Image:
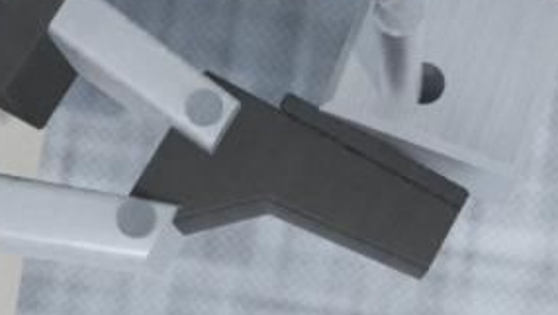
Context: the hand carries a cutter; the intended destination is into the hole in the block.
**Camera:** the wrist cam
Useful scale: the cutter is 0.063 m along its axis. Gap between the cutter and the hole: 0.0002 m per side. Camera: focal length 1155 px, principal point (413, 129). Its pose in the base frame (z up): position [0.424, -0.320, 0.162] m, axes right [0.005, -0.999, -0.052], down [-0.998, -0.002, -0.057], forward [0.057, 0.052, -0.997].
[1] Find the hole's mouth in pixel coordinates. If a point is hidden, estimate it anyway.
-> (423, 83)
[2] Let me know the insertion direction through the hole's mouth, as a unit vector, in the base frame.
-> [-0.18, 0.09, -0.98]
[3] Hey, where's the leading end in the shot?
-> (400, 92)
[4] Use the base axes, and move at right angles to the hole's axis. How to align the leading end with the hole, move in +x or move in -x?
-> +x
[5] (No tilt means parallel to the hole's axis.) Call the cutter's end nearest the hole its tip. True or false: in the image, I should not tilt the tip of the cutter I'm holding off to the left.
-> False
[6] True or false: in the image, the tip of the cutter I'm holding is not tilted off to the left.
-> True
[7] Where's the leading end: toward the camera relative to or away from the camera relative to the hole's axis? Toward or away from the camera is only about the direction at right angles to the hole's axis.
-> Toward
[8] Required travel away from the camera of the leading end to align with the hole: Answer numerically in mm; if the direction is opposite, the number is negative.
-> 2
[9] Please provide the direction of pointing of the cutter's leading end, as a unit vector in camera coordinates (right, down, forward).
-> [0.00, 0.25, 0.97]
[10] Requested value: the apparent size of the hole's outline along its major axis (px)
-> 44
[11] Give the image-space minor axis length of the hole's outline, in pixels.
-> 42
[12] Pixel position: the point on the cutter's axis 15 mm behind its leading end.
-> (399, 53)
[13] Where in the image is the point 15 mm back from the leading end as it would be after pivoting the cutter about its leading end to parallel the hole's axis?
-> (404, 54)
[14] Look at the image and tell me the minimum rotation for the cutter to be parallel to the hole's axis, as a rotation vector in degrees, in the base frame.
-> [2, 0, 0]
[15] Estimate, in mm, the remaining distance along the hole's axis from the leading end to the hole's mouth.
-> 0 mm
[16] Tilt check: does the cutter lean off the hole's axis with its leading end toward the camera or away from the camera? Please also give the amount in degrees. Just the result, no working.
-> 0°
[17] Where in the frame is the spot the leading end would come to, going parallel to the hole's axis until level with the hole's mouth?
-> (400, 92)
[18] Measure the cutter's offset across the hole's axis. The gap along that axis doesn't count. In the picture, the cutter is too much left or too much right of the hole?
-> Too much left
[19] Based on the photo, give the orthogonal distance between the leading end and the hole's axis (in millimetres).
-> 3
